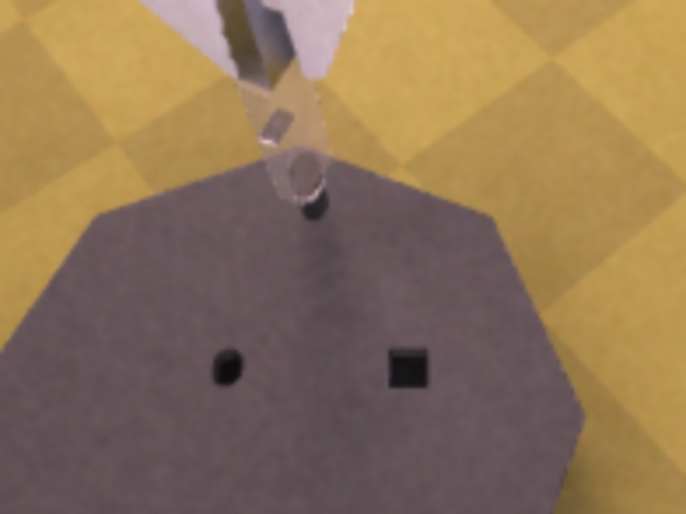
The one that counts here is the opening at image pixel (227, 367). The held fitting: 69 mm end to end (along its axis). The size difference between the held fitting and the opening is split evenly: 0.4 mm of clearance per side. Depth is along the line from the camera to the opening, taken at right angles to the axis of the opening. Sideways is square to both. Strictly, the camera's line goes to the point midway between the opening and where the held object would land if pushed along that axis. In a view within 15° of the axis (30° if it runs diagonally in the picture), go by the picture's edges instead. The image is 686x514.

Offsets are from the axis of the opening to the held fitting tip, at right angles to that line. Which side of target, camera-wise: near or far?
Far.

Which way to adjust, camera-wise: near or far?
Near.

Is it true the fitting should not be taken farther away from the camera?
Yes

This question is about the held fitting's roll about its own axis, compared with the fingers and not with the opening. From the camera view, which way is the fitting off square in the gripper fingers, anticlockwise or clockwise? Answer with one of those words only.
clockwise

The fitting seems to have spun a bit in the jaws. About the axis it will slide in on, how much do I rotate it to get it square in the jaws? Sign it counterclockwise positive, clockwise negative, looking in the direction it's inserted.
24°

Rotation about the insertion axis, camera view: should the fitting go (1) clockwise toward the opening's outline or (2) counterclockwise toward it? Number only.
2

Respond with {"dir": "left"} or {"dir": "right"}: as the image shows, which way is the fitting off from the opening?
{"dir": "right"}
